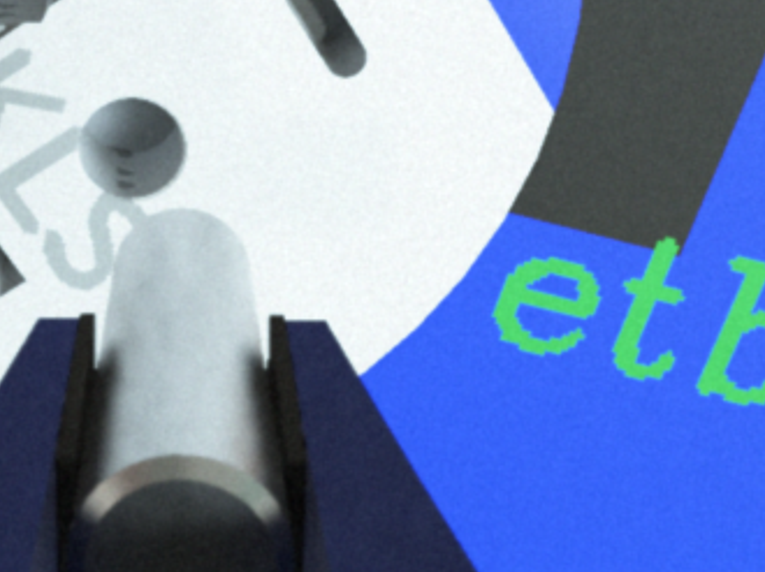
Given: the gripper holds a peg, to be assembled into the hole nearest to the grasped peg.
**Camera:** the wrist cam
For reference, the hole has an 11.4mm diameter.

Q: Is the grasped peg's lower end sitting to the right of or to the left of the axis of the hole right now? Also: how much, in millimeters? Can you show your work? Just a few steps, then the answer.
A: Tip at (181, 271), hole at (131, 149)
Gap along the axis ≈ 40.0 mm
Pushed straight in, it lands at (168, 121)
Its miss has a component of 38.9 px to the right
Scale that way ≈ 9.42 px/mm
Offset = 38.9 / 9.42 = 4.1 mm
So: 4.1 mm right

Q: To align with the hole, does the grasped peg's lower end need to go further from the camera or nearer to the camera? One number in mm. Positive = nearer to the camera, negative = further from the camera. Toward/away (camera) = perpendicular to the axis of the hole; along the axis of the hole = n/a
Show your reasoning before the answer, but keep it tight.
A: Tip at (181, 271), hole at (131, 149)
Gap along the axis ≈ 40.0 mm
Pushed straight in, it lands at (168, 121)
Its miss has a component of 26.3 px nearer to the camera
Scale that way ≈ 8.95 px/mm
Offset = 26.3 / 8.95 = 2.9 mm
So: -2.9

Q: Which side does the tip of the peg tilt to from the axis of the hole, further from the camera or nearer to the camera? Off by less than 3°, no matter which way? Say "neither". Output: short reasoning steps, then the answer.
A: Tip at (181, 271)
30 mm back along its center line: (181, 413)
If it were straight, that would be at (198, 464)
The difference has a component of 50.4 px nearer to the camera
At about 14.4 px/mm, that's 50.4 / 14.4 = 3.5 mm
Its tail end leans asin(3.5 / 30) = 7° that way, so its tip points further from the camera
So: further

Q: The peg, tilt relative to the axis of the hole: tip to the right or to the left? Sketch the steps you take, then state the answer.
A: Tip at (181, 271)
30 mm back along its center line: (181, 413)
If it were straight, that would be at (198, 464)
The difference has a component of 15.2 px to the left
At about 16.37 px/mm, that's 15.2 / 16.37 = 0.9 mm
Its tail end leans asin(0.9 / 30) = 2° that way, so its tip points to the right
So: right

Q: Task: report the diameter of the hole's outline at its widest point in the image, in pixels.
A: 106

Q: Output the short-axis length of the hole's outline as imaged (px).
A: 100

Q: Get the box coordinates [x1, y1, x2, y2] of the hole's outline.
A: [78, 98, 184, 199]

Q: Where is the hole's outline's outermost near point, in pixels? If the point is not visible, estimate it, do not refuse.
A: (128, 98)

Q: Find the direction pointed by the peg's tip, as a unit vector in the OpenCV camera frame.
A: [0.02, -0.23, 0.97]

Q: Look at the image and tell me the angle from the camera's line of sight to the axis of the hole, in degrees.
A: 19

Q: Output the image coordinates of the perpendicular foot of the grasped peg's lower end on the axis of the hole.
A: (132, 306)

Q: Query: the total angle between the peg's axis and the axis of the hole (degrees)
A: 7
